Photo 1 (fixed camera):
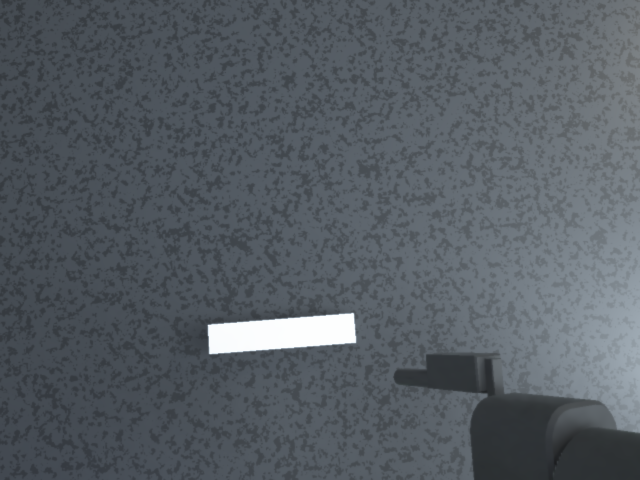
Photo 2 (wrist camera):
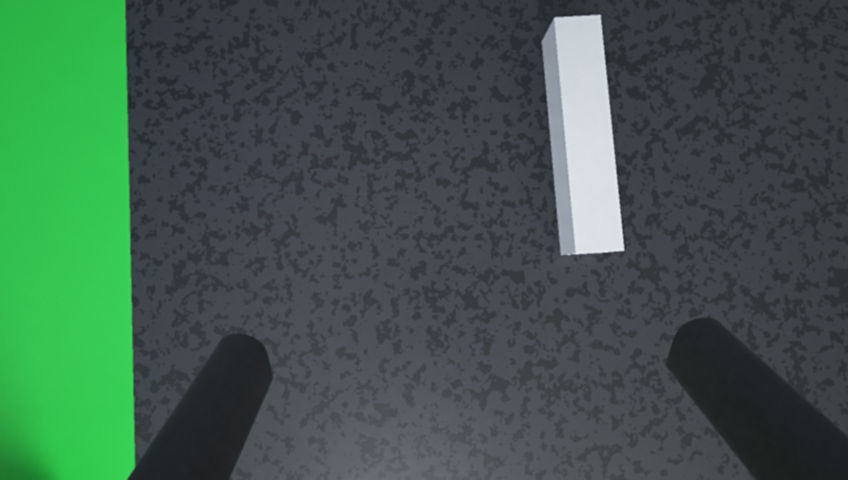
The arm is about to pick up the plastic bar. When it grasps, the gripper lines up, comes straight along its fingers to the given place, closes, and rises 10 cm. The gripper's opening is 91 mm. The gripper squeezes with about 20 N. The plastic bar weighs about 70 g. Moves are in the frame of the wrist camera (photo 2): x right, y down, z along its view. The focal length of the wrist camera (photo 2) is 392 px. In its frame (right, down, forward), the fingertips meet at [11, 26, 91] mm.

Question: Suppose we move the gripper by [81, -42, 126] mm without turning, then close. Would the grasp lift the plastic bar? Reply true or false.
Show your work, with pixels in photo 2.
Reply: Open fingertips: [506, 213] and [670, 207]
Their height above the table: 18 mm
Way in: clear.
The fingers overlap it by 11 mm from their tips.
Width at the pads: 25 mm
Once gripped, the pads press on it head-on.
Weight: about 70 g
Center of mass: [580, 138]
The pads can hold that.
Answer: true

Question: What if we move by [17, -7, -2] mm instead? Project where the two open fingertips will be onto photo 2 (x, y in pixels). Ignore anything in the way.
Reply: [345, 330] and [745, 316]

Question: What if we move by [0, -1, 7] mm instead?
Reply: [283, 342] and [647, 330]

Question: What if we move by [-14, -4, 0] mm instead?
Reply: [209, 340] and [603, 327]
